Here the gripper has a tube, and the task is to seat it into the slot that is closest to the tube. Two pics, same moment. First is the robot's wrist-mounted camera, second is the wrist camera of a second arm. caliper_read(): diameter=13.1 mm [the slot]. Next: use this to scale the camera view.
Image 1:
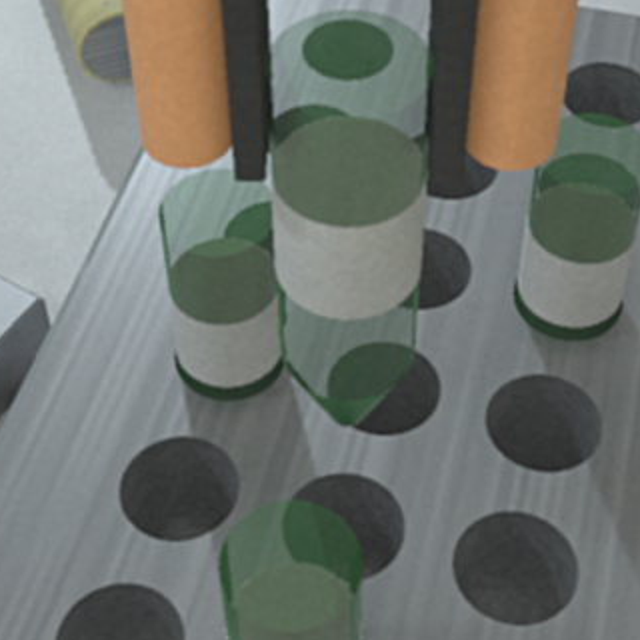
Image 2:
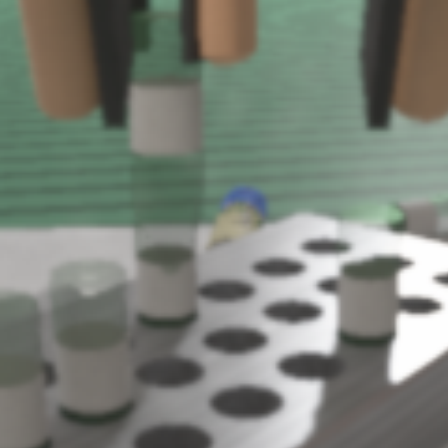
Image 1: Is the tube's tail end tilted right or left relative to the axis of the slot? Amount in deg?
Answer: 0 deg
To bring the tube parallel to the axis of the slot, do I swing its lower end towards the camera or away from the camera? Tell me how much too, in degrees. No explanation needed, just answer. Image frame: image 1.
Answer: 0 deg
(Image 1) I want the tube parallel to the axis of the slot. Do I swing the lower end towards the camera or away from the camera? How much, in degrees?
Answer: 0 deg
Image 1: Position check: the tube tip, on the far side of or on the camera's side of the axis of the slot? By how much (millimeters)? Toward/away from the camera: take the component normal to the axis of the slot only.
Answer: Far side, 1.0 mm
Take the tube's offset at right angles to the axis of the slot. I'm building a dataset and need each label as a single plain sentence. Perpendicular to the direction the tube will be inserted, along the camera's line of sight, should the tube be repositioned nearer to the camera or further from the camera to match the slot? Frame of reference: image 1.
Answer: It should be repositioned nearer to the camera.
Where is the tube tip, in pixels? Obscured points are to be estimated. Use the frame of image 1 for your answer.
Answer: [347, 413]
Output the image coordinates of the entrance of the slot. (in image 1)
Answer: [343, 526]
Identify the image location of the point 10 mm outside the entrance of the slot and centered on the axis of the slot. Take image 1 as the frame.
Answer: [344, 475]
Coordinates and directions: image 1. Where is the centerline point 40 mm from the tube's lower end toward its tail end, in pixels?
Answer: [349, 113]
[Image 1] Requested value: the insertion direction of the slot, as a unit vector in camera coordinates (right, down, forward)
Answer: [0.01, 0.68, 0.73]
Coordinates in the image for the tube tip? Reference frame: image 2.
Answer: [170, 271]
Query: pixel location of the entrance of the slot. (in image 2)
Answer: [170, 372]
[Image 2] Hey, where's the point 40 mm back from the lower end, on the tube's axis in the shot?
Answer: [164, 45]
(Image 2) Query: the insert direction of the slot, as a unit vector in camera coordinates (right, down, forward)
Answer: [0.01, 0.97, 0.23]
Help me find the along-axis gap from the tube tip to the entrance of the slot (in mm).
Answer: 19.5 mm
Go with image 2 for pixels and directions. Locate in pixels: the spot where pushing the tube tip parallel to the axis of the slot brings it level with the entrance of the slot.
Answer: [174, 370]
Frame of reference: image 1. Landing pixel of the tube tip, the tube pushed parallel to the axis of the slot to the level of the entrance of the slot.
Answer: [346, 517]
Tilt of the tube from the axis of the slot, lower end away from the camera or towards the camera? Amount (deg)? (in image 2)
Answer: 0 deg
